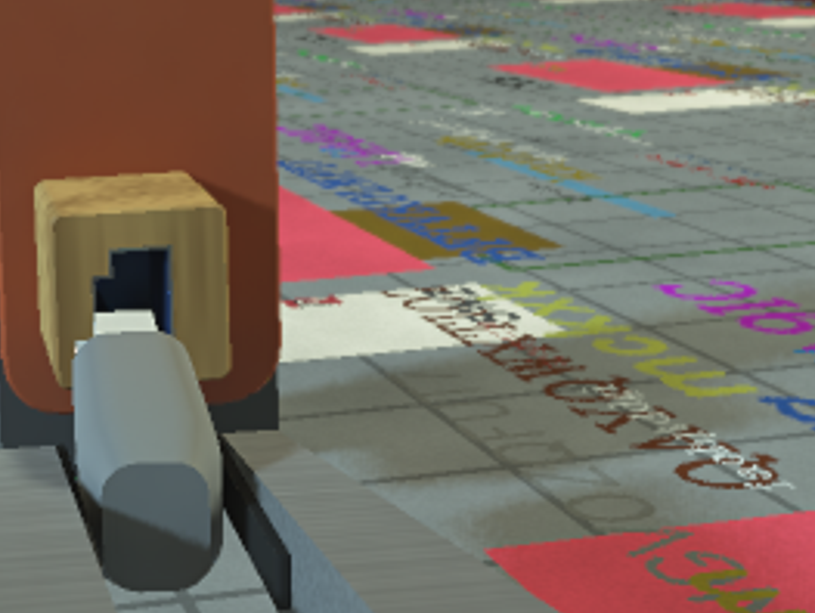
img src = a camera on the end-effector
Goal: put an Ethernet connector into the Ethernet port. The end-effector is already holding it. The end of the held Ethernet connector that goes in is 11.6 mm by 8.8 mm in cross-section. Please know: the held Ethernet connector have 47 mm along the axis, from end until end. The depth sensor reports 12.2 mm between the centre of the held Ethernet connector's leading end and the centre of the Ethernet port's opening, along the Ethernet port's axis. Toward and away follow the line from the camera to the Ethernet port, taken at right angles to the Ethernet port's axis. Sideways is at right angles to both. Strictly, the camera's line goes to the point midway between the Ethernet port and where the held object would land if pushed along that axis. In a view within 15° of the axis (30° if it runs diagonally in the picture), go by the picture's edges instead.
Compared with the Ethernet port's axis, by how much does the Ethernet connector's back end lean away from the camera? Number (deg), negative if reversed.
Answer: -3
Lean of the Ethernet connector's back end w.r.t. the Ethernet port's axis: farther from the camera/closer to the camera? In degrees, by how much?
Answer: closer, 3 deg
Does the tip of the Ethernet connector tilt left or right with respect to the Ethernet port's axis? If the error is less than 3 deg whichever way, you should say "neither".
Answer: right
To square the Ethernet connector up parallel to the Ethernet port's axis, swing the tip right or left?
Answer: left
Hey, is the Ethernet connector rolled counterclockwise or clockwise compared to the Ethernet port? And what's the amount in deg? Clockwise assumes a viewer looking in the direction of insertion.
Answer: 0 deg
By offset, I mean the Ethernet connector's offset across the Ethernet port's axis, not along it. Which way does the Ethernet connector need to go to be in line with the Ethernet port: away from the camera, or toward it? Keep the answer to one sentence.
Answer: It needs to go toward the camera.
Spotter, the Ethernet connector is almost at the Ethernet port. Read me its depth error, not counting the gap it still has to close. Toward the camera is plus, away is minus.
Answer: -1.7 mm
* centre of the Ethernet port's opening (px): (141, 297)
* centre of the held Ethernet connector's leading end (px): (124, 359)
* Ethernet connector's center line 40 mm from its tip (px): (150, 493)
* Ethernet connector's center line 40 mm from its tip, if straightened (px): (190, 495)
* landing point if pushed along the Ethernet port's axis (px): (110, 330)
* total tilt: 5 deg
